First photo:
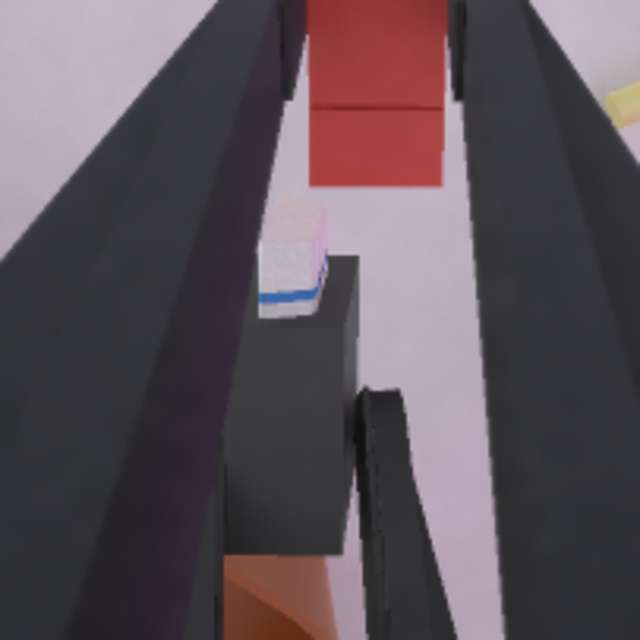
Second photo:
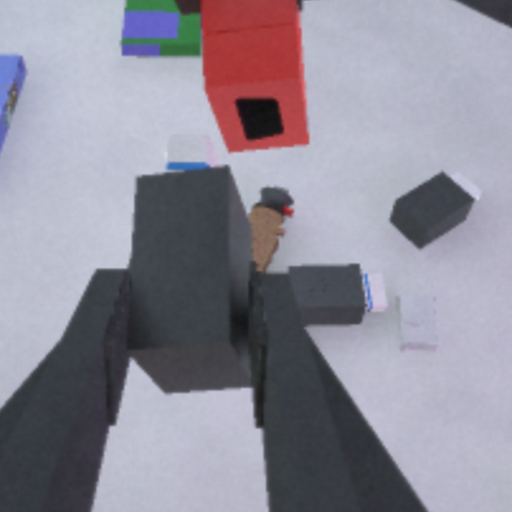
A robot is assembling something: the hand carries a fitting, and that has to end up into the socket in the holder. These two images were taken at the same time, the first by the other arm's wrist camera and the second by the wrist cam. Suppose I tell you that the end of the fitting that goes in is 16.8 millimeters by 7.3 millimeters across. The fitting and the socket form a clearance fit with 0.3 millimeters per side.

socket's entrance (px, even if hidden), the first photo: [379, 135]
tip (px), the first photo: [296, 219]
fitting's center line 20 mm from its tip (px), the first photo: [295, 360]
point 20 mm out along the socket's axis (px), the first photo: [378, 259]
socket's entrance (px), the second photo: [260, 118]
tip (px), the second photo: [198, 158]
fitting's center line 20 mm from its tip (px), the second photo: [196, 255]
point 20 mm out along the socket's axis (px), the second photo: [265, 217]
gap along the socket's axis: 1.0 cm
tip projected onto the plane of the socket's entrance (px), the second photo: [197, 110]
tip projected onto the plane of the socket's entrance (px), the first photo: [295, 156]
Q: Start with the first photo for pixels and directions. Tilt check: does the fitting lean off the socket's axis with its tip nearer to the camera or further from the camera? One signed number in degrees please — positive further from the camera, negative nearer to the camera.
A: 11
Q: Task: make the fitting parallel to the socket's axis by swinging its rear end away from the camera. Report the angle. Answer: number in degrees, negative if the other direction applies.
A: 11
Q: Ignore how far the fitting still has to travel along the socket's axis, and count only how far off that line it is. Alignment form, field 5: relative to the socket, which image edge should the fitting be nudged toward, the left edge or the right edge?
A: Right edge
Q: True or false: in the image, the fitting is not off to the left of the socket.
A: False
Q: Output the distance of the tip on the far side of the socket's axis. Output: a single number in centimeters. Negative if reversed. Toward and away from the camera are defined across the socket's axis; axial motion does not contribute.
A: -0.5
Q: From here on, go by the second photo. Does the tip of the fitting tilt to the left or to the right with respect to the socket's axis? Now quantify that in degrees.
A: right, 1°
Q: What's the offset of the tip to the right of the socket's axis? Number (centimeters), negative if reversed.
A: -1.2
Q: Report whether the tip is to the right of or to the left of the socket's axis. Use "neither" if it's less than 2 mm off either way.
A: left
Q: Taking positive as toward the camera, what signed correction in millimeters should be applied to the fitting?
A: -4 mm
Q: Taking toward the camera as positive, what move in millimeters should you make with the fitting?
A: -4 mm
